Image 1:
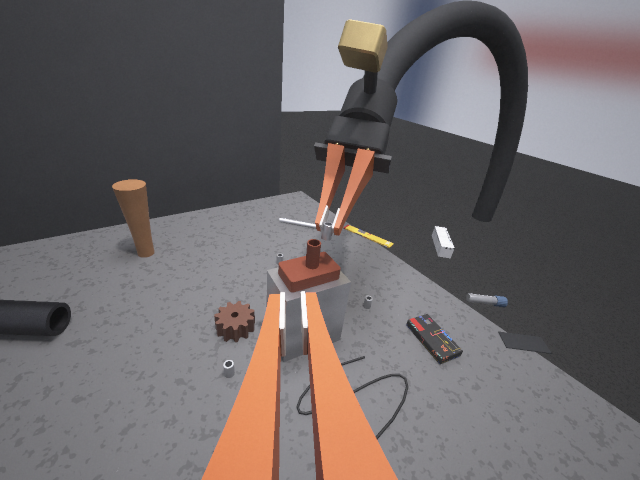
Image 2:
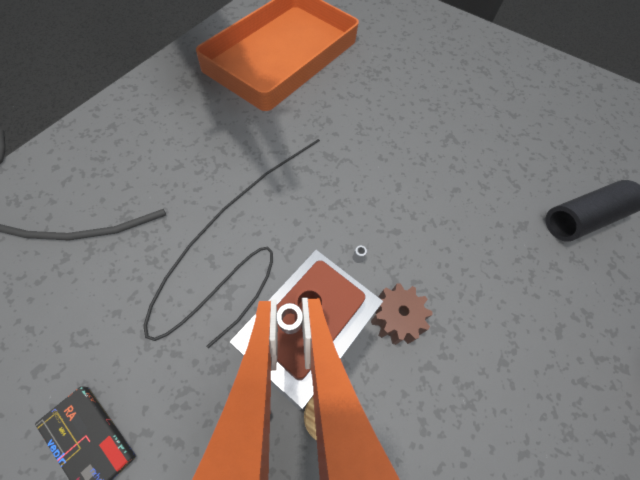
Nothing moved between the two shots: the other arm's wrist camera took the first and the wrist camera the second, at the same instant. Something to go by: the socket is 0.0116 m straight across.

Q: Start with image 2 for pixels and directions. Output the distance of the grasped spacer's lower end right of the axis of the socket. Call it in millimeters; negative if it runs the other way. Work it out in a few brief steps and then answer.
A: Leading end at [290, 321], socket at [309, 302]
Gap along the axis ≈ 2.8 mm
Pushed straight in, it lands at [290, 323]
Its miss has a component of 17.7 px left
Scale that way ≈ 2.16 px/mm
Offset = 17.7 / 2.16 = 8.2 mm
Final answer: -8.2

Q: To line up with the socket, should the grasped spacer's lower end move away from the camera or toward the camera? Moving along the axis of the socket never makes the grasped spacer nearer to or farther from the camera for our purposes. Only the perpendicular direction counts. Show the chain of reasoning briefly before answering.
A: Image 2: leading end at [290, 321], socket at [309, 302]
Image 1: leading end at [326, 238], socket at [314, 242]
Let g be the gap along the axis, d the offset away from image 2's camera, and s the offset to the right in image 2
s ≈ -8.2 mm
In image 2 it looks -9.8 mm out along the axis: 0.29 g + 0.95 d + 0.08 s = -9.8
In image 1 it looks 5.8 mm out along the axis: 0.85 g - 0.49 d + 0.21 s = 5.8
Solving: g = 2.8 mm, d = -10.5 mm
Final answer: away

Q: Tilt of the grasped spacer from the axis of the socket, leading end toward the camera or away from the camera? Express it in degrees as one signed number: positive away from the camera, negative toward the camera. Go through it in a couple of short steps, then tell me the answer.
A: If it were straight, the grasped spacer would be seen about 14° from end-on
It's seen about 7° from end-on
Its top leans 14 - 7 = 7° toward the camera, so its leading end points away from the camera
Final answer: 7

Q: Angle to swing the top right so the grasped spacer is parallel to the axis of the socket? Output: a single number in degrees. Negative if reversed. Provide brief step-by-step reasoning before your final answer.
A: Leading end at [290, 321]
10 mm back along its center line: [289, 318]
If it were straight, that would be at [290, 315]
The difference has a component of 0.2 px left
At about 2.37 px/mm, that's 0.2 / 2.37 = 0.1 mm
Its top leans asin(0.1 / 10) = 1° that way, so its leading end points right
Final answer: 1
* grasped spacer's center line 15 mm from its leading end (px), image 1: [328, 224]
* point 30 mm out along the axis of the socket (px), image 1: [316, 216]
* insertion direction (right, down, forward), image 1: [-0.09, 0.85, 0.53]
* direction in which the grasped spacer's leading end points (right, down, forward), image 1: [-0.15, 0.89, 0.44]
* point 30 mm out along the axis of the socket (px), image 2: [313, 280]
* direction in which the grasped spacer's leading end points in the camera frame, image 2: [-0.06, 0.35, 0.94]
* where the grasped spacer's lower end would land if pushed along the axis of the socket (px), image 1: [325, 240]
